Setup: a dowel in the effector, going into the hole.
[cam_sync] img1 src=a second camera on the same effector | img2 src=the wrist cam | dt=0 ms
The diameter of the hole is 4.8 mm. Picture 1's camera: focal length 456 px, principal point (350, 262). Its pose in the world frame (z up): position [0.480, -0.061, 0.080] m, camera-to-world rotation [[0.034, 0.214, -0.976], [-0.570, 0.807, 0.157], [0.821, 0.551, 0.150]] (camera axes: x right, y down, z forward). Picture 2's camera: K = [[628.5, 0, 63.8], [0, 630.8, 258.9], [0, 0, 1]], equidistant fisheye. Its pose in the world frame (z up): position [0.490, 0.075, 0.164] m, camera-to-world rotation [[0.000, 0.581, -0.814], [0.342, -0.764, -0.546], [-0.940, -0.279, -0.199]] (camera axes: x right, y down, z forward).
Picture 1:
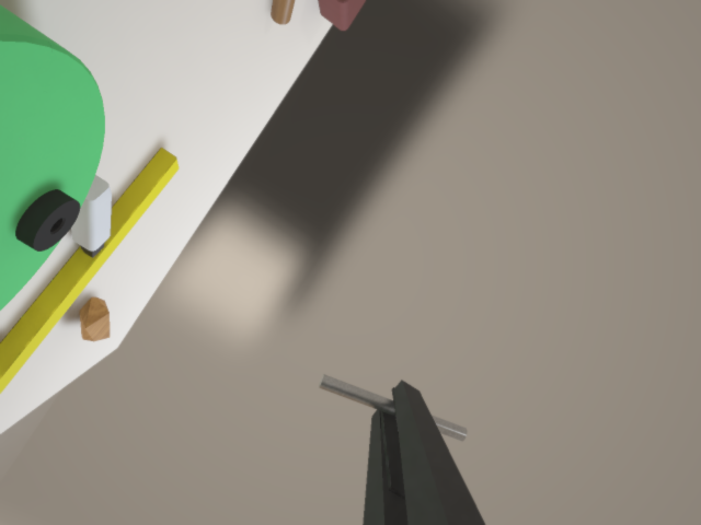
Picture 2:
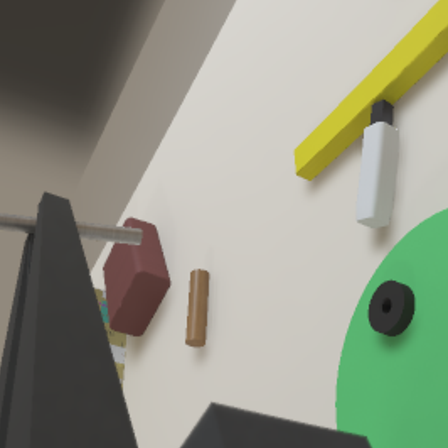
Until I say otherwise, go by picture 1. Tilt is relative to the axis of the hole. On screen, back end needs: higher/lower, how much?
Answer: Lower, 11°
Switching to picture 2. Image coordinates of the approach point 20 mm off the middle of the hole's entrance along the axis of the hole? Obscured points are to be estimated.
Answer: (340, 290)
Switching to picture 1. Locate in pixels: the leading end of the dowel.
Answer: (321, 380)
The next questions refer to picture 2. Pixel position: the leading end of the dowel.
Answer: (140, 237)
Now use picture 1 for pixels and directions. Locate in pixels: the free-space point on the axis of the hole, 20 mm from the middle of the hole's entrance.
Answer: (121, 264)
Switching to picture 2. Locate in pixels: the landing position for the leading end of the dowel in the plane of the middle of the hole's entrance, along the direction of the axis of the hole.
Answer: (383, 317)
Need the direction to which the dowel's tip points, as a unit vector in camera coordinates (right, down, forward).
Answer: [0.99, 0.10, 0.10]
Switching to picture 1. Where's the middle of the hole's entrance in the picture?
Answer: (58, 225)
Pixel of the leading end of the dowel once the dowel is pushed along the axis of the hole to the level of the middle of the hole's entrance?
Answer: (57, 218)
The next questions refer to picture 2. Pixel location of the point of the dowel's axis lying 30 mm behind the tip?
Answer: (27, 224)
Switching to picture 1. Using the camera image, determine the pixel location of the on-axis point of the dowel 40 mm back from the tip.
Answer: (439, 425)
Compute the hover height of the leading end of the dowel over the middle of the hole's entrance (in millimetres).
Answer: 87 mm
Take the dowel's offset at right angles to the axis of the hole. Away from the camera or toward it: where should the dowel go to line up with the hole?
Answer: Away from it
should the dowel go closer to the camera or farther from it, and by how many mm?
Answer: farther from the camera, 3 mm
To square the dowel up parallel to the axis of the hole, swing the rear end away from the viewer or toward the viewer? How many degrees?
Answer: away, 6°
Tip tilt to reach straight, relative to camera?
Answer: 6° toward the camera.
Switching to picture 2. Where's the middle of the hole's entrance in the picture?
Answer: (385, 306)
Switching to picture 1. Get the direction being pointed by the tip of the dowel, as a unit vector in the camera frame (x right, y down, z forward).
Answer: [-0.92, -0.37, -0.10]
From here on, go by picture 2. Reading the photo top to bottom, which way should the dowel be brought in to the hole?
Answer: Toward the top
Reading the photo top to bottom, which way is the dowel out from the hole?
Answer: Toward the bottom
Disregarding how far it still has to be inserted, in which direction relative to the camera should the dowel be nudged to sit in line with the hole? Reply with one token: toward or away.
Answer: away
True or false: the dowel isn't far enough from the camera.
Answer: True
